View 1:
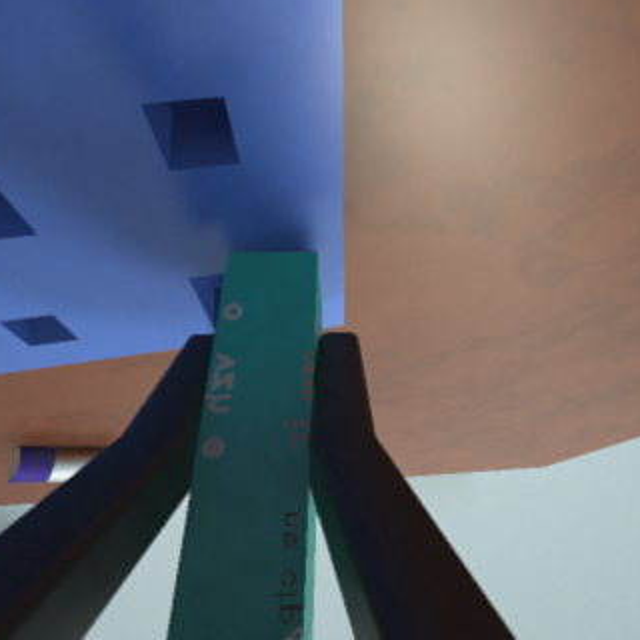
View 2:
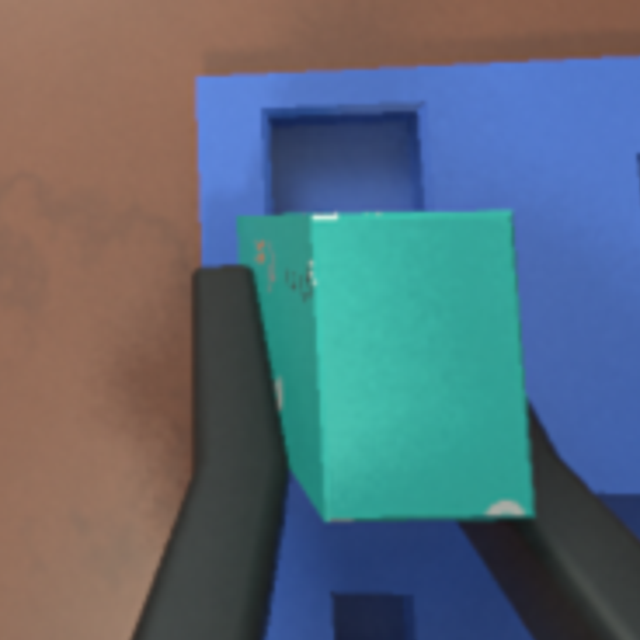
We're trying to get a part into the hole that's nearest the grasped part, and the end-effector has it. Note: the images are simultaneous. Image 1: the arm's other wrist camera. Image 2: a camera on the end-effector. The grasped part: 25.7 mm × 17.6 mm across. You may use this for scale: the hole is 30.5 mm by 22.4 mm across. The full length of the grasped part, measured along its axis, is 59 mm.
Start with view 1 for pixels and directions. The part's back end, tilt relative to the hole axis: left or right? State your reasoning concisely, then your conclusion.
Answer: Leading end at [279, 282]
50 mm back along its center line: [254, 571]
If it were straight, that would be at [299, 568]
The difference has a component of 45.4 px left
At about 6.5 px/mm, that's 45.4 / 6.5 = 7.0 mm
Its back end leans asin(7.0 / 50) = 8° that way, so its leading end points right
=> Left
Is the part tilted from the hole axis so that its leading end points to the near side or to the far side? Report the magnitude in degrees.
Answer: 2° to the far side
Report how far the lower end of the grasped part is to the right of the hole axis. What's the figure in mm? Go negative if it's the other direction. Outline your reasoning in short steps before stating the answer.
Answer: Leading end at [279, 282], hole at [250, 303]
Gap along the axis ≈ 1.9 mm
Pushed straight in, it lands at [278, 273]
Its miss has a component of 30.1 px right
Scale that way ≈ 4.52 px/mm
Offset = 30.1 / 4.52 = 6.7 mm
=> +6.7
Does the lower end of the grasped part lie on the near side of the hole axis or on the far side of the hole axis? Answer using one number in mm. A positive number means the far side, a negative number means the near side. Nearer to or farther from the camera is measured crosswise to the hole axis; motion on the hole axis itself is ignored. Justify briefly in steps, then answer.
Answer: Leading end at [279, 282], hole at [250, 303]
Gap along the axis ≈ 1.9 mm
Pushed straight in, it lands at [278, 273]
Its miss has a component of 26.5 px to the near side
Scale that way ≈ 1.95 px/mm
Offset = 26.5 / 1.95 = 13.6 mm
=> -13.6
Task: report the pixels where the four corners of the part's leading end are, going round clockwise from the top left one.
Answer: [231, 251], [315, 251], [320, 307], [248, 308]
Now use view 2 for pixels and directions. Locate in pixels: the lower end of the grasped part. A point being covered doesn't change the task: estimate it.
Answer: [300, 303]
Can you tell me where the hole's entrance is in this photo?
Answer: [349, 213]
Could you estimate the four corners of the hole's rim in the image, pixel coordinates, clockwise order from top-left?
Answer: [268, 115], [419, 109], [434, 317], [277, 318]
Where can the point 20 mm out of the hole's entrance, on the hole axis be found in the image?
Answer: [362, 205]
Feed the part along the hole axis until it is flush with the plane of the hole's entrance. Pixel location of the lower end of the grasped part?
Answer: [299, 302]
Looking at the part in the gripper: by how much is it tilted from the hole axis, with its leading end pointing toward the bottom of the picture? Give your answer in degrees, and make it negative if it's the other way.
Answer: -3
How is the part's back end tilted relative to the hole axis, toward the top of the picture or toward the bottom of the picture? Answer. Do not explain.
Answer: Down
